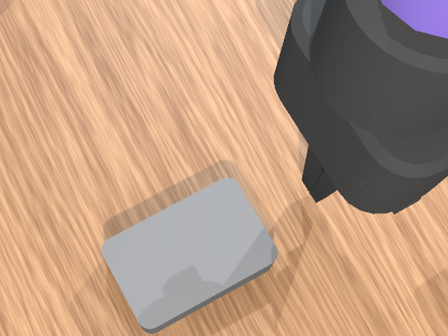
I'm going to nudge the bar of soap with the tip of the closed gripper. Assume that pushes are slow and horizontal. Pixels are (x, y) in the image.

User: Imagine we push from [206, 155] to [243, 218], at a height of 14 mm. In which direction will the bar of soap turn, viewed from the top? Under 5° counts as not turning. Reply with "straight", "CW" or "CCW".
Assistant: CW
